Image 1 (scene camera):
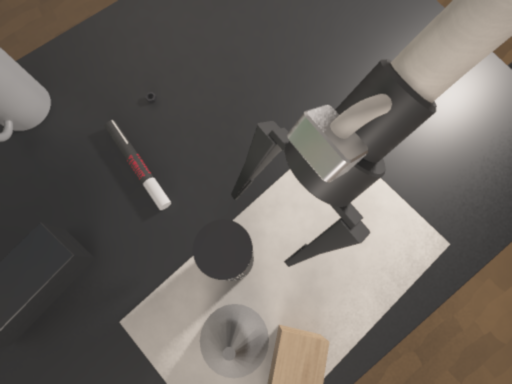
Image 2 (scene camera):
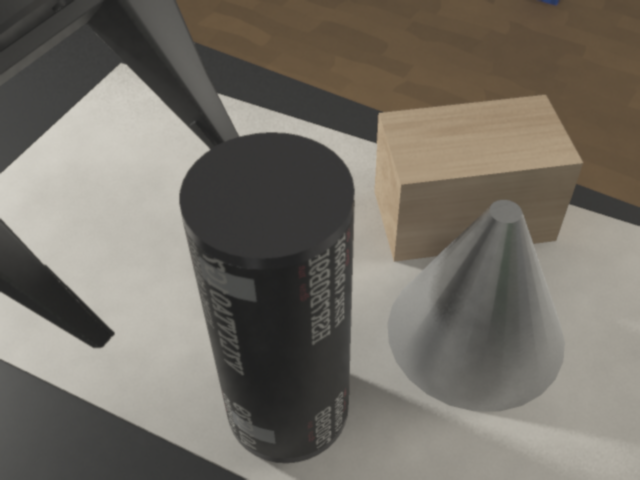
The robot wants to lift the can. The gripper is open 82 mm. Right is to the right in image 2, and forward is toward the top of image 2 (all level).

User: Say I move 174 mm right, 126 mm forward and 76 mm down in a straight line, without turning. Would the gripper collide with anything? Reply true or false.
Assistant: true
